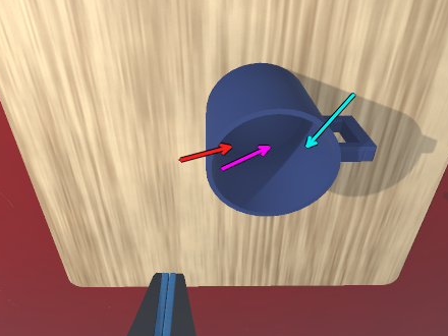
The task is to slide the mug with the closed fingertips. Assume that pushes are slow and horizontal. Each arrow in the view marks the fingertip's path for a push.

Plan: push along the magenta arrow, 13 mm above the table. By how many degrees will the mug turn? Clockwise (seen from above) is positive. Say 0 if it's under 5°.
-28
